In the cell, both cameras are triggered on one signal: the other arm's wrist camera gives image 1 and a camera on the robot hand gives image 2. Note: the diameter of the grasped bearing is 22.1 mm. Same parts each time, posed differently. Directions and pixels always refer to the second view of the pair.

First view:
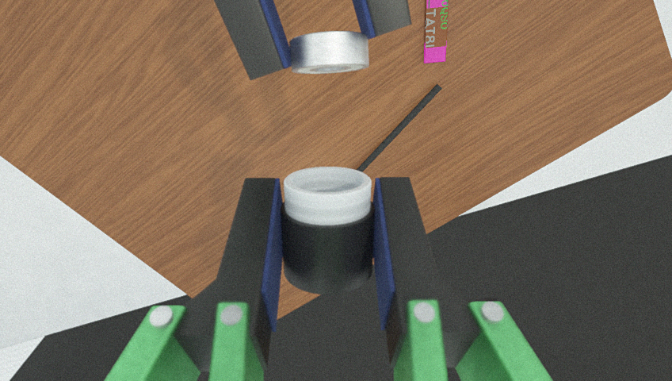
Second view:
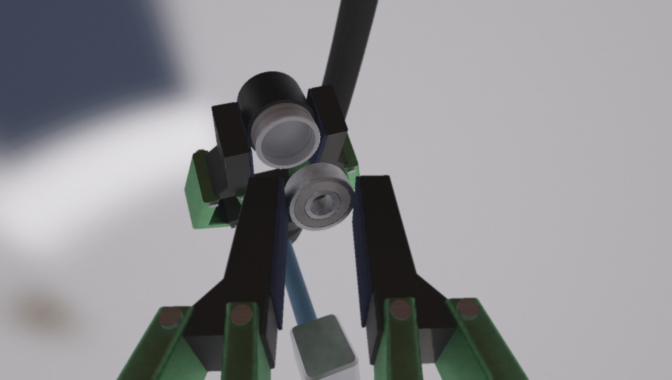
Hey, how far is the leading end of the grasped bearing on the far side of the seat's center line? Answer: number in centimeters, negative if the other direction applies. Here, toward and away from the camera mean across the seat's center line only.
-0.4
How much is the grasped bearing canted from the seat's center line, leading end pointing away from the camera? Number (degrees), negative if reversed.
+10

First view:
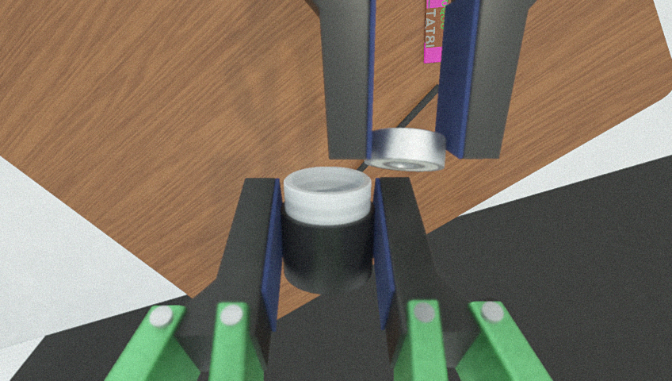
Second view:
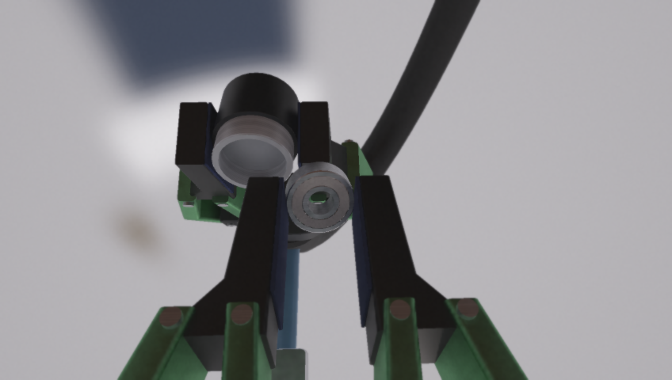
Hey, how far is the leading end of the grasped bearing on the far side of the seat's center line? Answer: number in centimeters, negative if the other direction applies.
+0.5
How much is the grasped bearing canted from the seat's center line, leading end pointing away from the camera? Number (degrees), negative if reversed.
+26

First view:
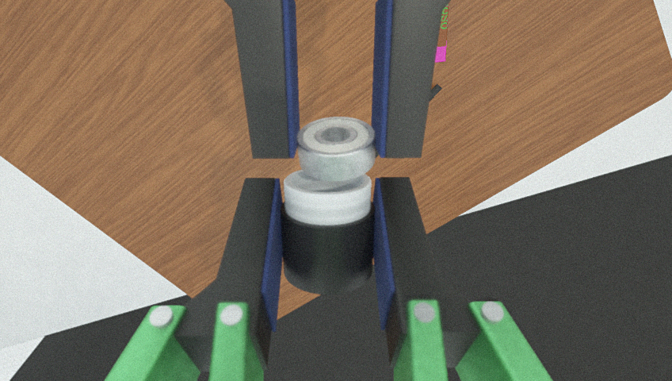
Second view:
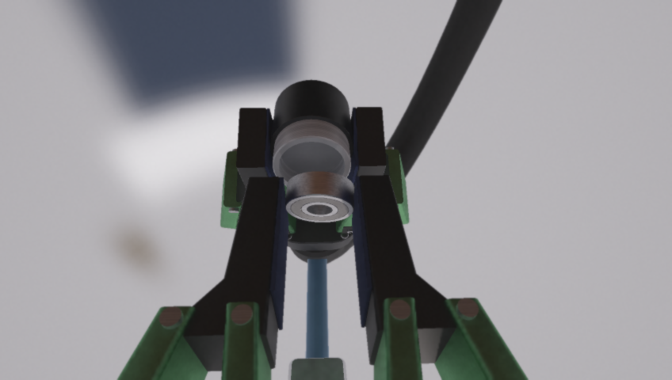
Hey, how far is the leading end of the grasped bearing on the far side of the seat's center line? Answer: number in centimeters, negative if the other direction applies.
+0.2
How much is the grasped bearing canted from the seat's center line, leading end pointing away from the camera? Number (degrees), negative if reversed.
-17

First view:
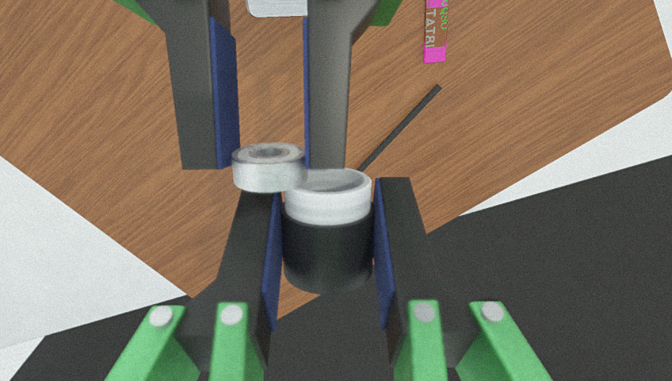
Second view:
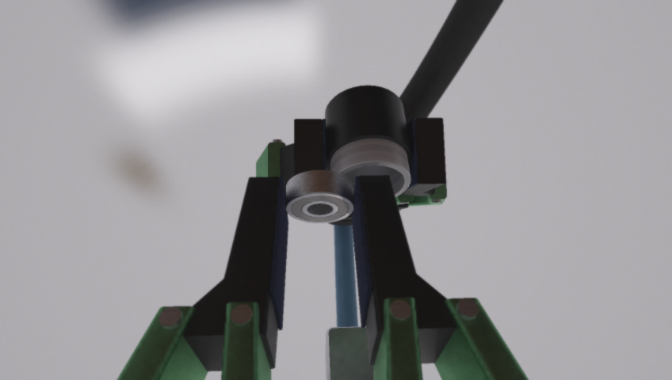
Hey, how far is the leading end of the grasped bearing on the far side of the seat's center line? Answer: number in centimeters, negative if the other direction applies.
-0.1
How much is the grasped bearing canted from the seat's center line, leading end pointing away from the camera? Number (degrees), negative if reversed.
-2
